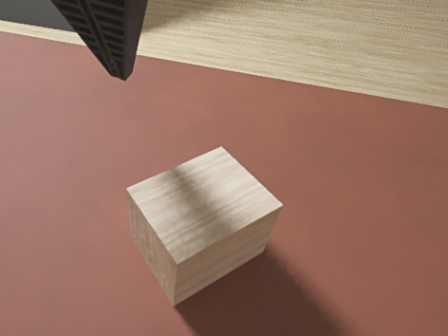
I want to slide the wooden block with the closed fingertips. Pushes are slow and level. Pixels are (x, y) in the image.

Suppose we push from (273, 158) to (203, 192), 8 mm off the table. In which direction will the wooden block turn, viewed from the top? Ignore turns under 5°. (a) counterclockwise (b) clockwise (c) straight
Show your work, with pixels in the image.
In the image, it goes mostly left.
The center of mass is at (198, 222). Projected to the push's height, it's at (196, 234).
The push's line passes above the center of mass.
Pushing left, above the center of mass, turns it counterclockwise.
Answer: a
